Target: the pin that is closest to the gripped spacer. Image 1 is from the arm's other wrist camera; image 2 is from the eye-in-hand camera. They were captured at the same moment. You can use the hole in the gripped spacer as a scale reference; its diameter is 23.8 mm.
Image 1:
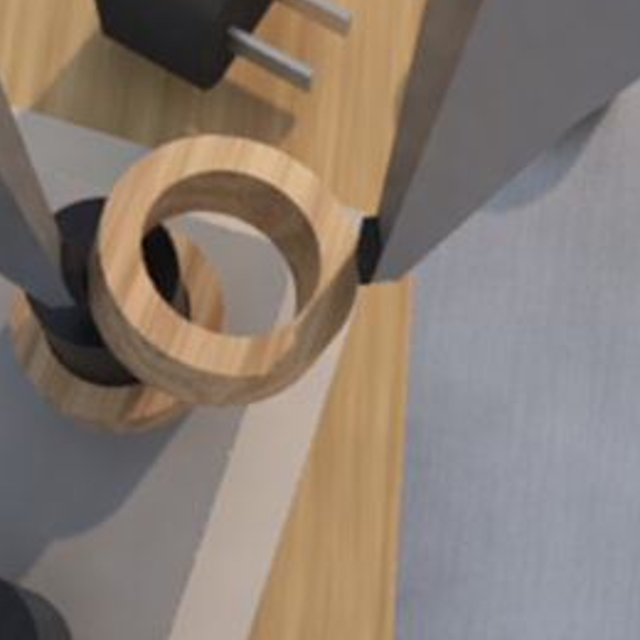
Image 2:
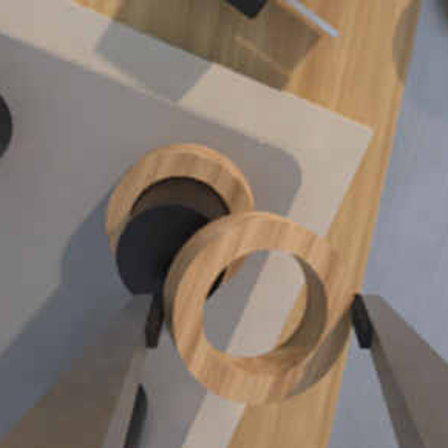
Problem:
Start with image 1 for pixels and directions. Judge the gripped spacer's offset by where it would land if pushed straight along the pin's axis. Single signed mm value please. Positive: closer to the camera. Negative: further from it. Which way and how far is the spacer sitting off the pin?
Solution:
8
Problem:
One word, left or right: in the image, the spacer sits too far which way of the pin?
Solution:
right
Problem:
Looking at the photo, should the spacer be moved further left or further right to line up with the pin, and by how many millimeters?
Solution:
Further left, 14 mm
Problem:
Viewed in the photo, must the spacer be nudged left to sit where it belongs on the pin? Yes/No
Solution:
Yes
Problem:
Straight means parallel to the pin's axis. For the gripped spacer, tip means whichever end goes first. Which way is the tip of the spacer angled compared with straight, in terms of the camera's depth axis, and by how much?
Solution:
Toward the camera, 5°
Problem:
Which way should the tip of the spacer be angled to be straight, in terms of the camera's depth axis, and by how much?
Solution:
Away from the camera, 5°
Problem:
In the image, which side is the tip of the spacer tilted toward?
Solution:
Left
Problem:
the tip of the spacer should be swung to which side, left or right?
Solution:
right
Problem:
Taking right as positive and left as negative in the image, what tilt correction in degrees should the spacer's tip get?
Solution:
16°
